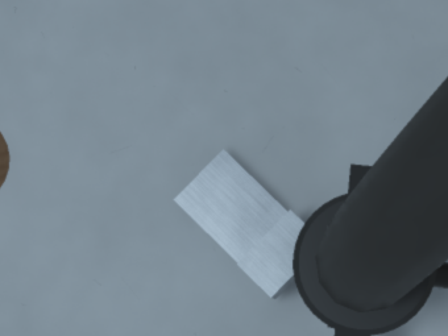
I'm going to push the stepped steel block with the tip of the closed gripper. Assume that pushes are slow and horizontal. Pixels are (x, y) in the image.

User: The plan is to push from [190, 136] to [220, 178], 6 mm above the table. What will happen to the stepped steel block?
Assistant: It slides along with almost no turn.
